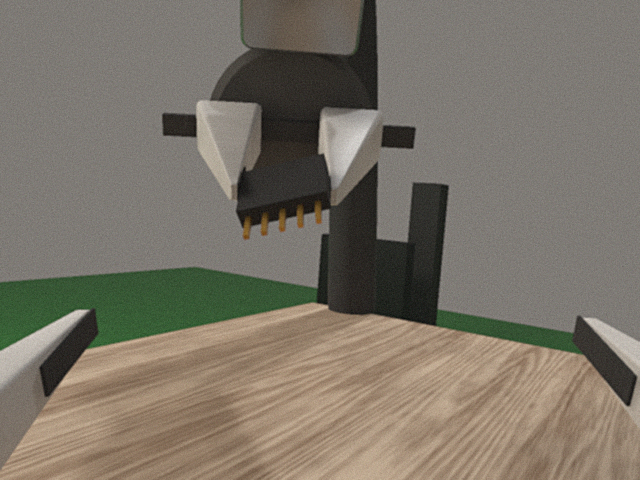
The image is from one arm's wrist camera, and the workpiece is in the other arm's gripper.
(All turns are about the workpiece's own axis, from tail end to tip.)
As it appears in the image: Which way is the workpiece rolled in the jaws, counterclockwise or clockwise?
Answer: Counterclockwise

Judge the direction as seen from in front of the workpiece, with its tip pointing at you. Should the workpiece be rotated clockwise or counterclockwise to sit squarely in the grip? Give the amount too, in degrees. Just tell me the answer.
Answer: 18 deg clockwise

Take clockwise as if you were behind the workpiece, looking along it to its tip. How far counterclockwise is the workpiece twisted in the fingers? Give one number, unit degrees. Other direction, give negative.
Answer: -18

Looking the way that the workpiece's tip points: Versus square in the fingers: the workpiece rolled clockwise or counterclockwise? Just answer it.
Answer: Clockwise
